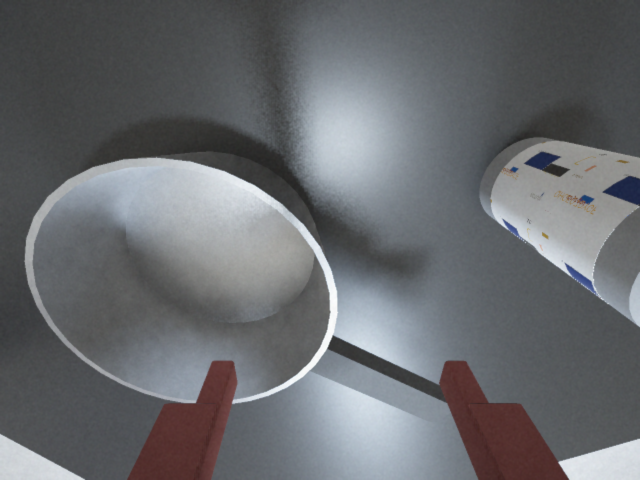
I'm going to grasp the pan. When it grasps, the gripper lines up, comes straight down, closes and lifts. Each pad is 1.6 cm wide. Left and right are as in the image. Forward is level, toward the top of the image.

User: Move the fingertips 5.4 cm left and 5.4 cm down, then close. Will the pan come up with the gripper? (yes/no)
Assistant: no
